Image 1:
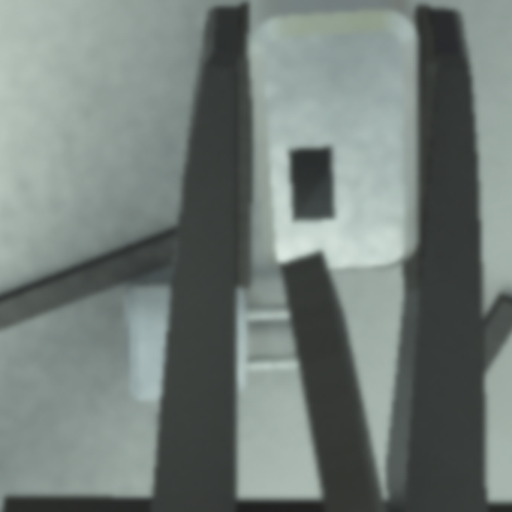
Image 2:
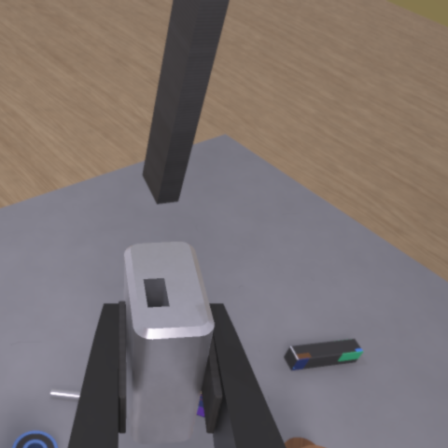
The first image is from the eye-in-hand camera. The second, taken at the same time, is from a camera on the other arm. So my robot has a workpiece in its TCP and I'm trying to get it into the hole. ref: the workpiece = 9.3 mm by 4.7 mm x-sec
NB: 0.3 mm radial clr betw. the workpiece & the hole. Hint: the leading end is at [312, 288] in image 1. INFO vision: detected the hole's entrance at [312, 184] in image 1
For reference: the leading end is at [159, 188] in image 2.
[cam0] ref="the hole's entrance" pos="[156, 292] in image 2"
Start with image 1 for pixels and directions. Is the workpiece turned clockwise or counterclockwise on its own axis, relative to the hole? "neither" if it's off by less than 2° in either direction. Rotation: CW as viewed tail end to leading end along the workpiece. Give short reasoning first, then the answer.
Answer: Across its leading end, its midline runs from [291, 294] to [333, 281]
Matched to the hole, that would run from [290, 290] to [334, 285]
So it's rolled about 13° counterclockwise
=> Counterclockwise

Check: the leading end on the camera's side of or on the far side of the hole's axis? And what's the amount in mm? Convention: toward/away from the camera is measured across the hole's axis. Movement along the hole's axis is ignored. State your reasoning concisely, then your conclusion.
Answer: Image 1: leading end at [312, 288], hole at [312, 184]
Image 2: leading end at [159, 188], hole at [156, 292]
Let g be the gap along the axis, d the offset away from image 1's camera, and s the offset to the right in image 1
s ≈ -0.3 mm
In image 1 it looks 10.6 mm out along the axis: 0.51 g + 0.86 d = 10.6
In image 2 it looks 21.5 mm out along the axis: 0.71 g - 0.69 d + 0.11 s = 21.5
Solving: g = 26.8 mm, d = -3.6 mm
=> 3.6 mm to the camera's side

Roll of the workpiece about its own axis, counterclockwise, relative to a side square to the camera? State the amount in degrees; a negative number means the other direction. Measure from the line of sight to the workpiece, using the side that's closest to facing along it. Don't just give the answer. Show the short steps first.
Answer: Across its leading end, its midline runs from [291, 294] to [333, 281]
Square to the camera, that would run from [290, 292] to [334, 283]
So it's rolled about 7° counterclockwise
=> 7

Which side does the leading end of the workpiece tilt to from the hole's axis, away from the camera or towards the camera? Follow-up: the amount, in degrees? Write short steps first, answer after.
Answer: If it were straight, the workpiece would be seen about 34° from end-on
It's seen about 39° from end-on
Its tail end leans 39 - 34 = 5° away from the camera, so its leading end points towards the camera
=> 5° towards

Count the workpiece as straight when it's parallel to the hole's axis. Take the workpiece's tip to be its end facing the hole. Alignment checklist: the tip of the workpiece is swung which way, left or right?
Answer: left
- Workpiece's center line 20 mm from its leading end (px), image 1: [337, 415]
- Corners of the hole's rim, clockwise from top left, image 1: [287, 148], [332, 146], [335, 219], [292, 222]
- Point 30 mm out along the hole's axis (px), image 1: [316, 332]
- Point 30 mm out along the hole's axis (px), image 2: [163, 185]
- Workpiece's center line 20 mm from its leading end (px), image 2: [179, 98]
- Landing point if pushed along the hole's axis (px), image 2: [153, 282]
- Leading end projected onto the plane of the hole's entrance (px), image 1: [308, 158]

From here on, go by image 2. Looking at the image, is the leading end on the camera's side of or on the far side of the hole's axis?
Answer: Far side

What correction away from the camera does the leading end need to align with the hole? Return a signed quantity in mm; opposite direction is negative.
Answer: -3.4
